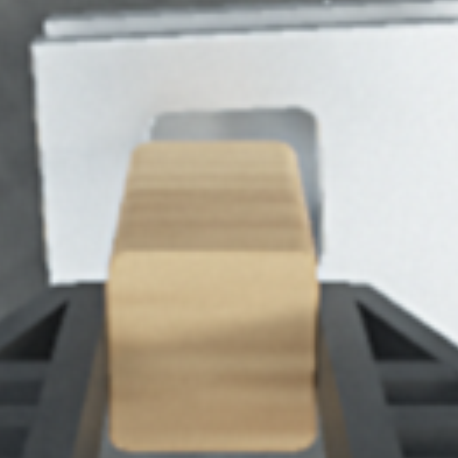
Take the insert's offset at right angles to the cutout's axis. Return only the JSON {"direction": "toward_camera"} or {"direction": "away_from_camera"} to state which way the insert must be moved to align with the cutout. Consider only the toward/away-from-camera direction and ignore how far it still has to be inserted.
{"direction": "toward_camera"}

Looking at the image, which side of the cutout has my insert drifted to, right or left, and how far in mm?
Left, 3 mm

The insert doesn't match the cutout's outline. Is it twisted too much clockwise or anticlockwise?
clockwise
